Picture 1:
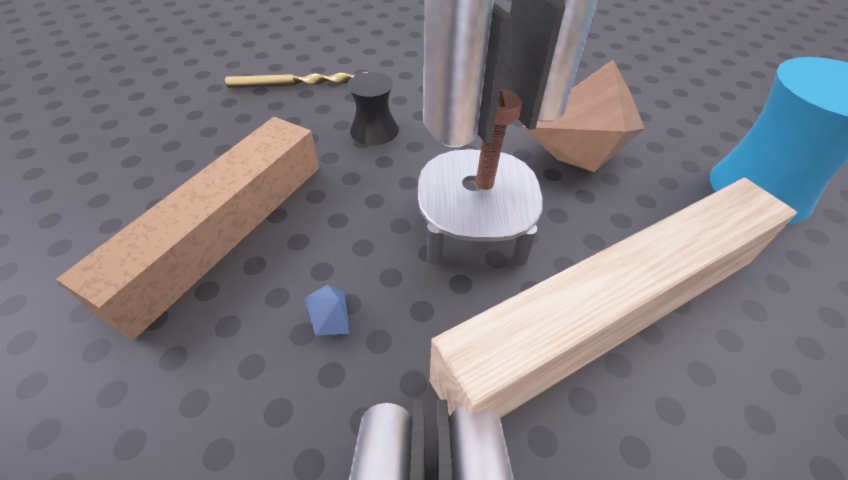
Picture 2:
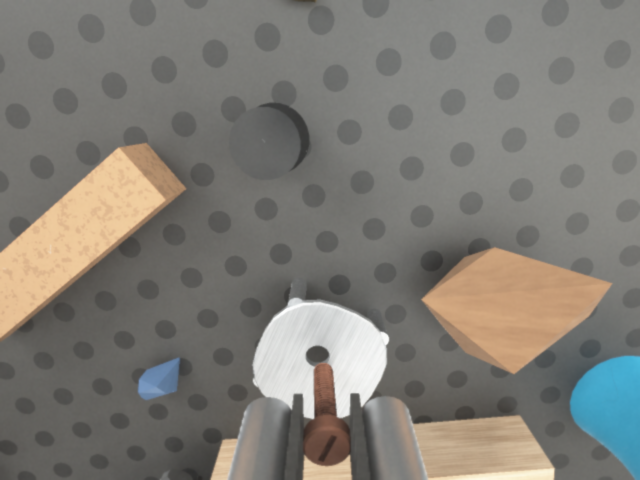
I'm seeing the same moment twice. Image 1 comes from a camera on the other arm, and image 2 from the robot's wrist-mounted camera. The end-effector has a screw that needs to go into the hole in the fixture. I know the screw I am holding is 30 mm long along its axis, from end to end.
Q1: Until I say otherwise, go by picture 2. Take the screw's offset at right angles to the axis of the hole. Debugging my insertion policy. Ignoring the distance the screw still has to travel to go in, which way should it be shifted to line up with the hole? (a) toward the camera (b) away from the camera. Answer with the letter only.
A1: a
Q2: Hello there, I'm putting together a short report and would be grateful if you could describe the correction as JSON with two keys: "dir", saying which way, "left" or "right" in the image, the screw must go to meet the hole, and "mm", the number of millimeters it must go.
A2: {"dir": "left", "mm": 2}
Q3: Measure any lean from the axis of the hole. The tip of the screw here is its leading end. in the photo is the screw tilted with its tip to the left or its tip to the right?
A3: left
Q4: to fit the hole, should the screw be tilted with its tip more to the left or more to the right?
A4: right
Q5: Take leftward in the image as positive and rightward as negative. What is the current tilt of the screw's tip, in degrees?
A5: 2°
